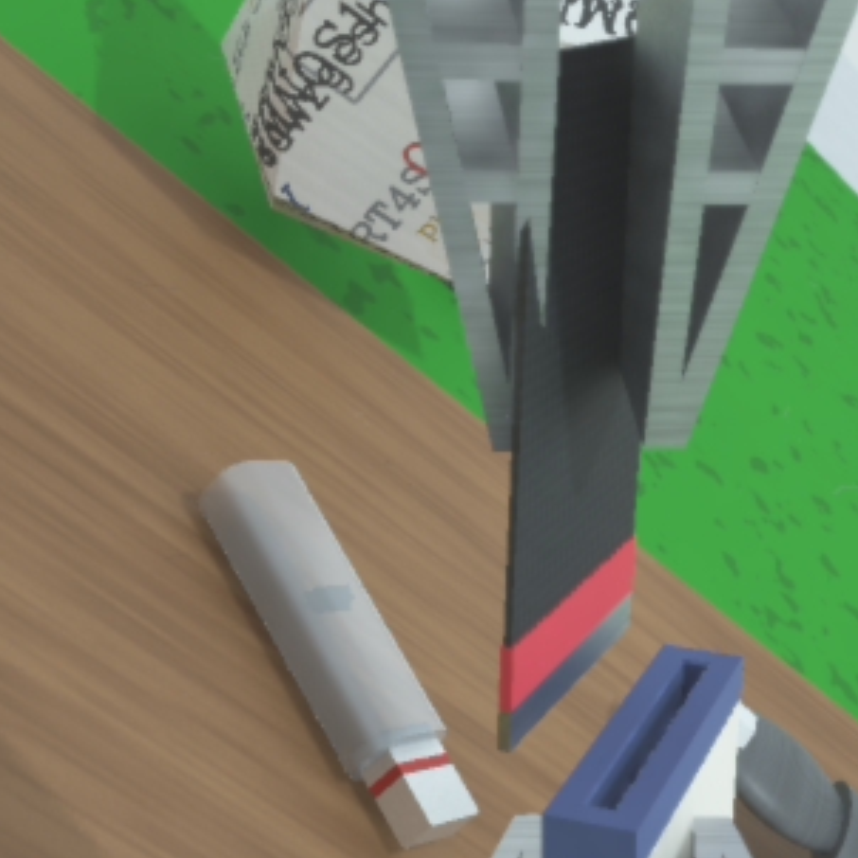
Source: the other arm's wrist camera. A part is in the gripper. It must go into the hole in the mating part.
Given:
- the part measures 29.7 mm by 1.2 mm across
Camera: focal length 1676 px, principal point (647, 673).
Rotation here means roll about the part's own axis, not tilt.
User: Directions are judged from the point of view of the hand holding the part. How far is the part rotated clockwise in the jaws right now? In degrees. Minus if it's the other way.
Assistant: 31
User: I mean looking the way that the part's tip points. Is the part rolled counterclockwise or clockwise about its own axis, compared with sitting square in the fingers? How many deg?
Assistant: 31 degrees clockwise
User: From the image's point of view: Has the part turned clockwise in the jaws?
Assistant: yes
